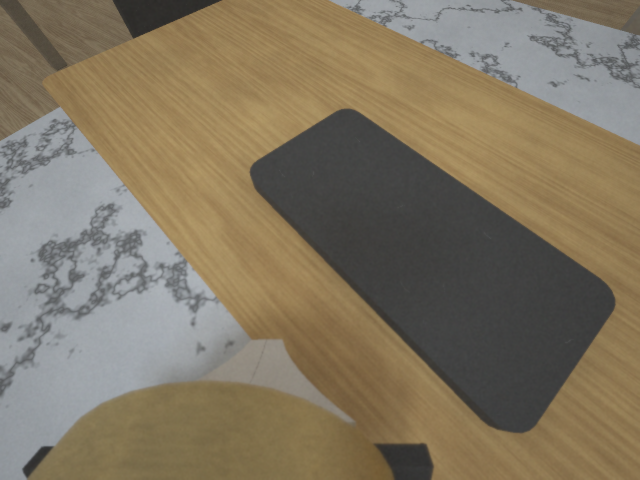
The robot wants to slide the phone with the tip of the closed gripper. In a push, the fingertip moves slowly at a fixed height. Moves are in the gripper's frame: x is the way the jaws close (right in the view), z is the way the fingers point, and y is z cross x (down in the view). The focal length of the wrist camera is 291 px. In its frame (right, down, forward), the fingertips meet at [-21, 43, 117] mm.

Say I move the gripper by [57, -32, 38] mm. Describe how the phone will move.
It slides along with almost no turn.
